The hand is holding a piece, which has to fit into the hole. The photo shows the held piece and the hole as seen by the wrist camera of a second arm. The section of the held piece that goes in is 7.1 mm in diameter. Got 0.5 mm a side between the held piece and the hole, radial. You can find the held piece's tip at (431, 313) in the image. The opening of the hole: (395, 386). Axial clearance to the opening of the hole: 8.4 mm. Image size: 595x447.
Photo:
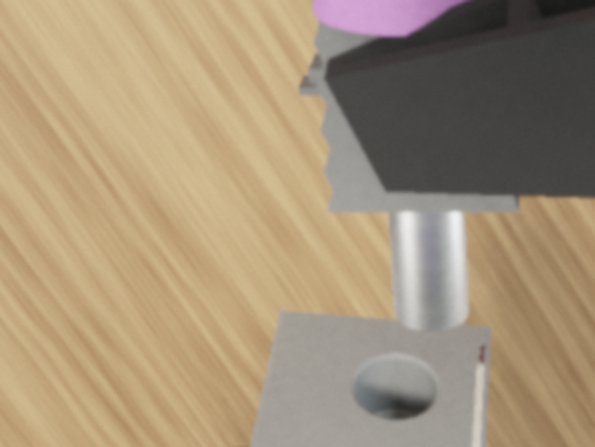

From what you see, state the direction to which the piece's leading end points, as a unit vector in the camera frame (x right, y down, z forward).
[0.09, 0.93, 0.35]
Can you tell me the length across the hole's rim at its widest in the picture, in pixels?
83 px
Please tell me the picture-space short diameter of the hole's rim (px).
61 px
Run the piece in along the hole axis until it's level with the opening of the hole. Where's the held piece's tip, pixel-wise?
(430, 376)
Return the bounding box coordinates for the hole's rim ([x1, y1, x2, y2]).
[354, 356, 436, 417]
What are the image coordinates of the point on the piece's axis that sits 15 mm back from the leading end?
(424, 169)
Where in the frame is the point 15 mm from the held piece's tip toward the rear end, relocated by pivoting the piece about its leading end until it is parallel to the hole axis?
(433, 190)
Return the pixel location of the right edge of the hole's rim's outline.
(436, 387)
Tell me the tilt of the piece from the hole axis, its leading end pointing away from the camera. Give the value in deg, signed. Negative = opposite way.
-14
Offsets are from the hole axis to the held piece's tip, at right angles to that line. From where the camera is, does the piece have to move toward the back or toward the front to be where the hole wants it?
front
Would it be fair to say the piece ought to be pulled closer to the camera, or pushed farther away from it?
pulled
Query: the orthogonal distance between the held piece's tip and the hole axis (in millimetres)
3.7 mm
